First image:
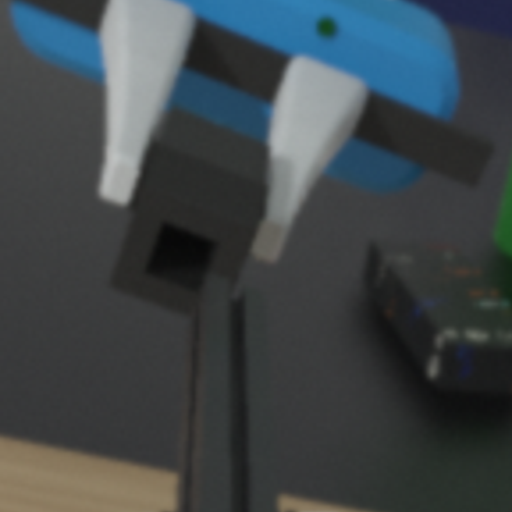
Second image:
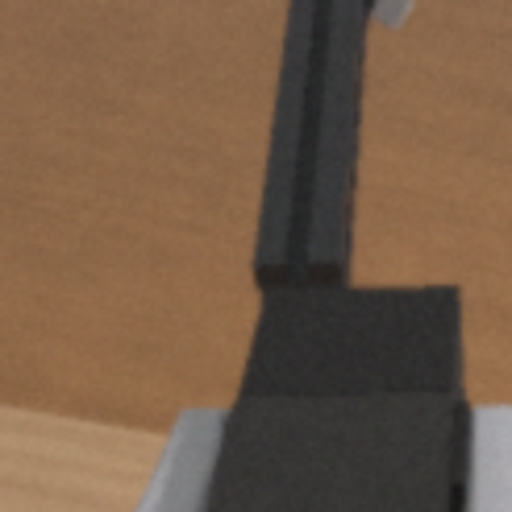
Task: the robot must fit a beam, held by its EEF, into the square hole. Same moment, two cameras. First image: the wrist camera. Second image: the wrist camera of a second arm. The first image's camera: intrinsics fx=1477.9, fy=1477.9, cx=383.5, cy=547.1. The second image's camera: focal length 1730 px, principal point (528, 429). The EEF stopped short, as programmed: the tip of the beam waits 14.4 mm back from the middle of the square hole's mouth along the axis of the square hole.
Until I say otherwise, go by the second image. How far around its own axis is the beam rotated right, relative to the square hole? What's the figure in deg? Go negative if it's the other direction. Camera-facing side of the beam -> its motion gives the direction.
-1

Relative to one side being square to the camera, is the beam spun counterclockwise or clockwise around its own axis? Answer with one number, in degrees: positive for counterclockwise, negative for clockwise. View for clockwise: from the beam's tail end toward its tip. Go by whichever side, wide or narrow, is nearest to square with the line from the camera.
-11

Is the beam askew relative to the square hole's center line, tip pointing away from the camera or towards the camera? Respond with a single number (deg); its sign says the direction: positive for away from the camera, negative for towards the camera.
+6

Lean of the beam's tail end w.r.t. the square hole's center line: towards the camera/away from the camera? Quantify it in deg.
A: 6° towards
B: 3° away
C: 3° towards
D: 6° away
A
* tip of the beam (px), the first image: (226, 309)
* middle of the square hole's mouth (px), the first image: (181, 258)
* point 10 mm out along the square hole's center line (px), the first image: (175, 281)
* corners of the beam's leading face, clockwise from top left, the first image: (208, 271), (265, 293), (243, 345), (187, 325)
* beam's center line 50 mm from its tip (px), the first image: (226, 431)
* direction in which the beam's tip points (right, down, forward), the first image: [-0.09, -0.48, 0.87]
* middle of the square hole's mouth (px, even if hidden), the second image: (370, 366)
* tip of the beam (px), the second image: (300, 298)
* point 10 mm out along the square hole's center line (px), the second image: (377, 320)
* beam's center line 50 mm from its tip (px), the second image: (322, 84)
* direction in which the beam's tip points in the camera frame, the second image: [0.04, 0.65, -0.75]
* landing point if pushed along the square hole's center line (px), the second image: (285, 363)
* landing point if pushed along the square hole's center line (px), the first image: (232, 274)

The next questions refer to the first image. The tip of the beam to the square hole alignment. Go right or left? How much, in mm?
left, 9 mm

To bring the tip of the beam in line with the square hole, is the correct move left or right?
left
